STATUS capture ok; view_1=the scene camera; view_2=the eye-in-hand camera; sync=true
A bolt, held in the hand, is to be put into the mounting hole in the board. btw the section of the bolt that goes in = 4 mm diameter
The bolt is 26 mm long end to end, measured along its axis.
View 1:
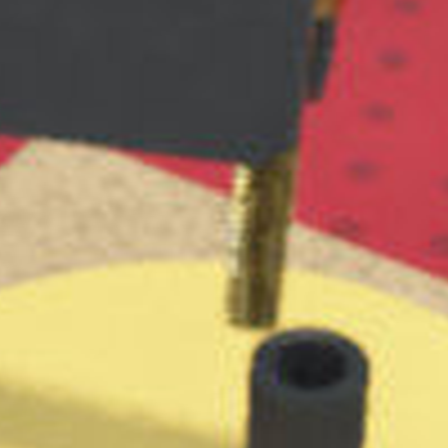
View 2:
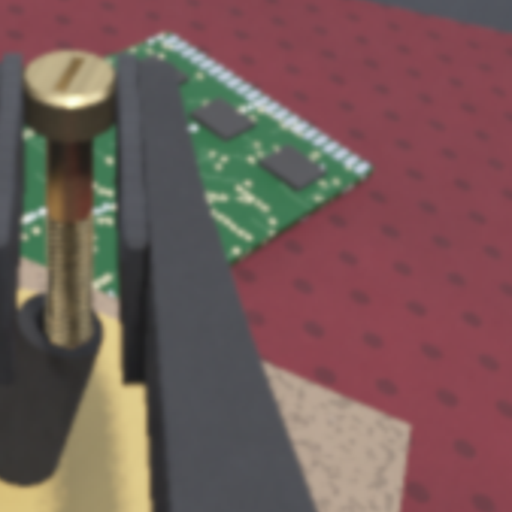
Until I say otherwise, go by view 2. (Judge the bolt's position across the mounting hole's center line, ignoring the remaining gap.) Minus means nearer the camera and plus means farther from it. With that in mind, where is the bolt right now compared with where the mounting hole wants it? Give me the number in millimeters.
-4.0 mm
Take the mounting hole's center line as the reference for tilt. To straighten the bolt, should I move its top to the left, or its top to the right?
Top to the right
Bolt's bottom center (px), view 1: x=250, y=320
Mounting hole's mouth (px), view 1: x=310, y=365
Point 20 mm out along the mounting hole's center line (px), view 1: x=325, y=120
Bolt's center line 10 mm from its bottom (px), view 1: x=266, y=180
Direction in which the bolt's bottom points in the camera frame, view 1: [-0.13, 0.88, 0.46]
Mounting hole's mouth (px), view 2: x=61, y=323
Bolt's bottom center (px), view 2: x=70, y=331
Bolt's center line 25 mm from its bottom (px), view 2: x=69, y=87
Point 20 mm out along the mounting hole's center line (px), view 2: x=121, y=148
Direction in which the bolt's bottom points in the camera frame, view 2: [0.00, 0.88, 0.47]
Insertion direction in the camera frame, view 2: [-0.25, 0.85, 0.46]
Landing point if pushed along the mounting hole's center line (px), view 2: x=61, y=356
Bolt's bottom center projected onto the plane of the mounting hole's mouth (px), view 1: x=249, y=355
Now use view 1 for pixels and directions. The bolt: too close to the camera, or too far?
Too far
